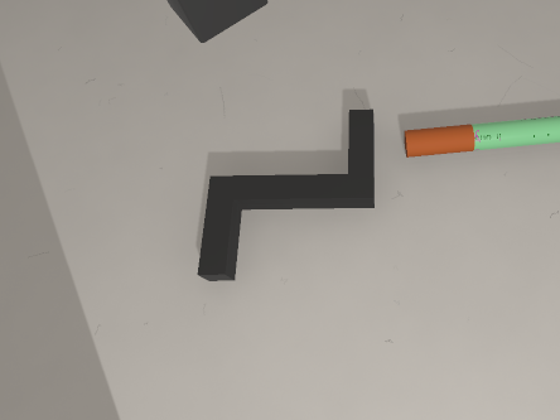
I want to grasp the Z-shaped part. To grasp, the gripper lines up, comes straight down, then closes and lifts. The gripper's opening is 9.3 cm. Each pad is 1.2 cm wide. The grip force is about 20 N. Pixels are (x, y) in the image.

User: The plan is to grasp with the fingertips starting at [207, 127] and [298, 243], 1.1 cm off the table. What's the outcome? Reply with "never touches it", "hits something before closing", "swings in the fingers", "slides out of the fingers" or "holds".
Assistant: holds
